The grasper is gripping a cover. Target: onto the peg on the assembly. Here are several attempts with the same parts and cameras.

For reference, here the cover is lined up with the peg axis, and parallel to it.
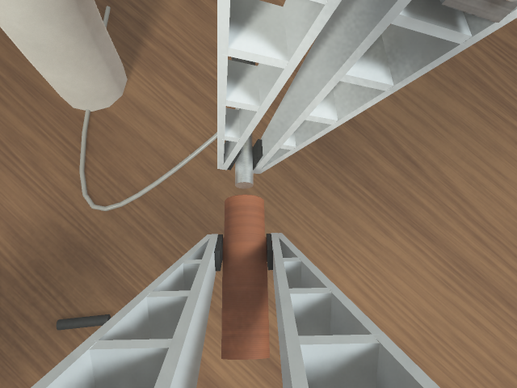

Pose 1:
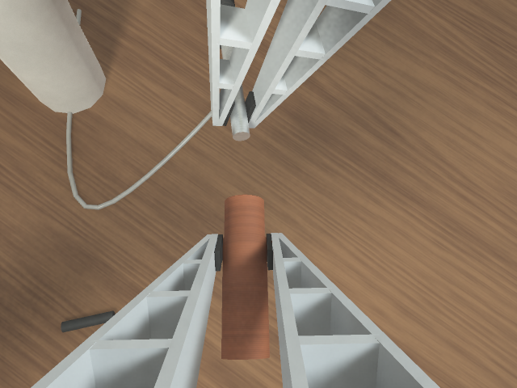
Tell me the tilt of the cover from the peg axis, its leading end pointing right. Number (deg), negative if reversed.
7
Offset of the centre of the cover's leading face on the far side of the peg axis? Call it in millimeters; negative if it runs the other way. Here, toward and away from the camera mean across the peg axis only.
2.5

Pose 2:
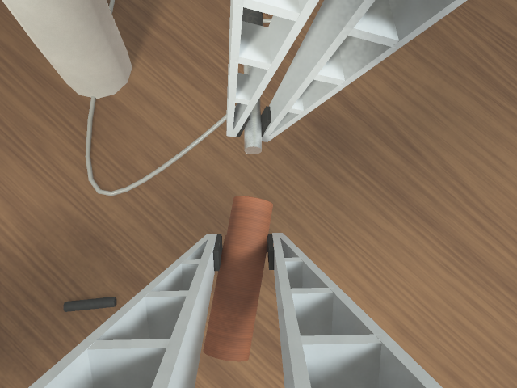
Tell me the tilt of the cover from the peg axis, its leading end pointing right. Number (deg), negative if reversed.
11
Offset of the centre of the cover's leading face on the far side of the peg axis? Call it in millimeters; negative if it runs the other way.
-2.5

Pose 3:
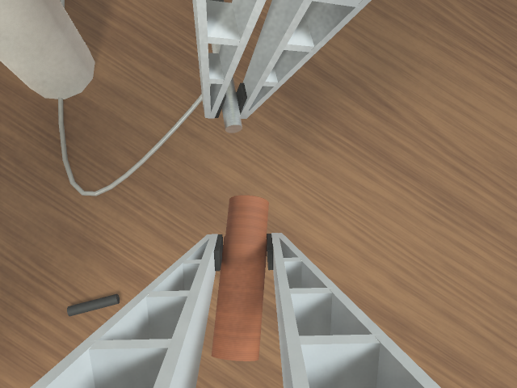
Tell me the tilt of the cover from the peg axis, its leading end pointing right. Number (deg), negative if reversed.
14
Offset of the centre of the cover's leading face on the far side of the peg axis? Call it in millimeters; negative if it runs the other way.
-0.8

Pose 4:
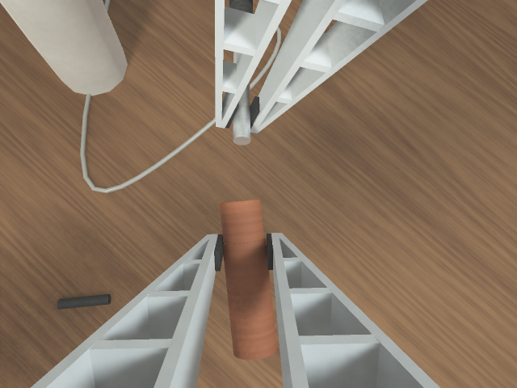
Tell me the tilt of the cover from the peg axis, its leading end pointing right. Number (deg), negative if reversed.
-6
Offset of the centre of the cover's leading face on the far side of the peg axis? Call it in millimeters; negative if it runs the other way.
-2.7

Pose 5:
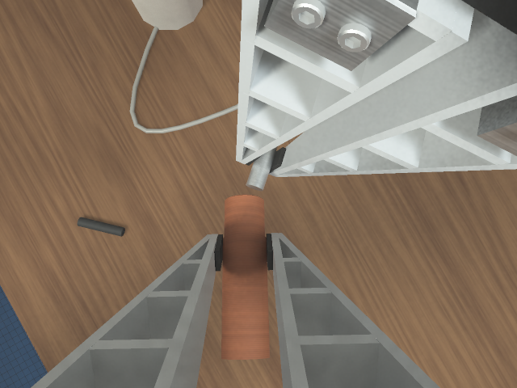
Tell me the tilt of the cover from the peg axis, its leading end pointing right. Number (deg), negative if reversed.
-18

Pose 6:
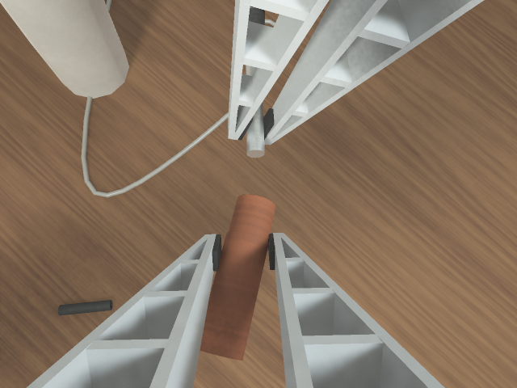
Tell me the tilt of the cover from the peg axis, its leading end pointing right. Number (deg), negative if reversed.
14
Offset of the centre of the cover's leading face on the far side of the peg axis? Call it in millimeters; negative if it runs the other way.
4.3

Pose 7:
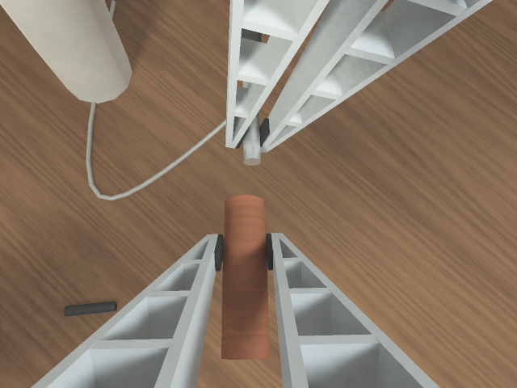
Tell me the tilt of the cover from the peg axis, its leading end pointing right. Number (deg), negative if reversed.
0
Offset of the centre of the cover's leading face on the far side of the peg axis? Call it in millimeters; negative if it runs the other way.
-3.5
